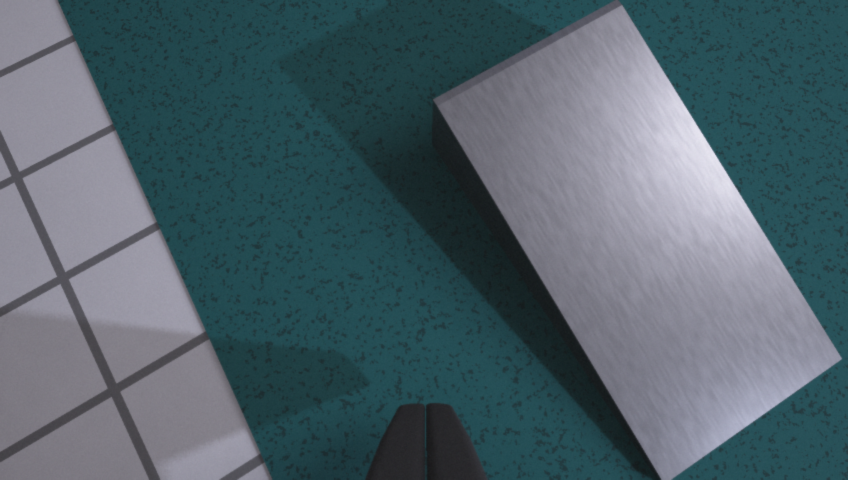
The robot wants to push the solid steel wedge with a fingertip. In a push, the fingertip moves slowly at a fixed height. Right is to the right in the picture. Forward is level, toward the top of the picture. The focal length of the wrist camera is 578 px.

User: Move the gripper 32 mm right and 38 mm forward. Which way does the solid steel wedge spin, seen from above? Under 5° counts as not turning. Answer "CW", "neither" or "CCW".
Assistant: neither
